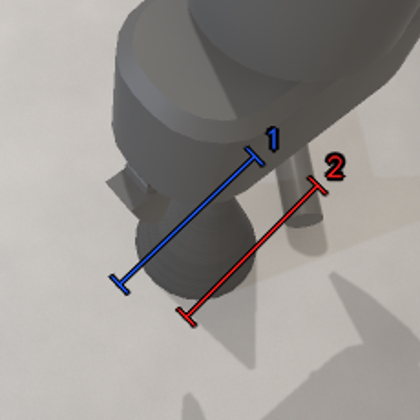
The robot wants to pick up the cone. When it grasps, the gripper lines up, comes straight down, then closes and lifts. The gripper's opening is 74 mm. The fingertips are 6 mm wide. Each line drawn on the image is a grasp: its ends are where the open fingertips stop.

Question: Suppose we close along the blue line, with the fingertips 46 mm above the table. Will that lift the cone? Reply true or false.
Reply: true
